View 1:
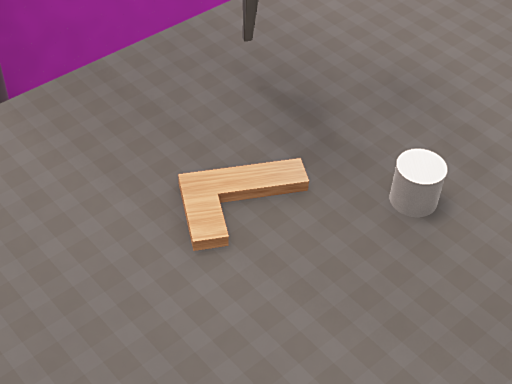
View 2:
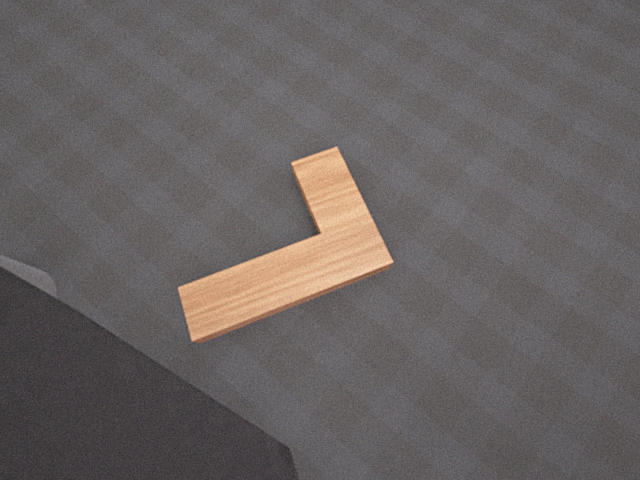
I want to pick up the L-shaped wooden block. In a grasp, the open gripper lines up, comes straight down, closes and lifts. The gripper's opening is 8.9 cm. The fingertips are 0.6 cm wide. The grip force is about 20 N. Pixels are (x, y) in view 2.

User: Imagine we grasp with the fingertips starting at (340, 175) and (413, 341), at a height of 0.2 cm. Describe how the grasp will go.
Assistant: A finger hits the L-shaped wooden block on the way in.
